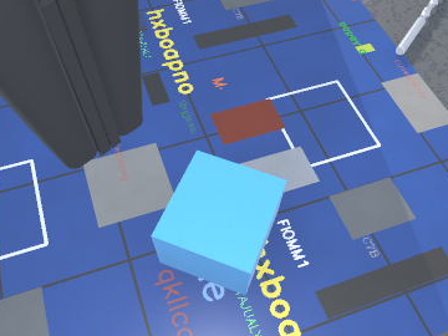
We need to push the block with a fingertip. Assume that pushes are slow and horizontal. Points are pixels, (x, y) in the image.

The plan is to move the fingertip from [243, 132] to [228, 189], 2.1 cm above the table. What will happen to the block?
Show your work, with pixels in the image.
In the image, it goes mostly down.
The center of mass is at [221, 222]. Projected to the push's height, it's at [221, 215].
The push's line passes through the center of mass.
Pushing down, through the center of mass, slides it with almost no turn.
Answer: It slides along with almost no turn.
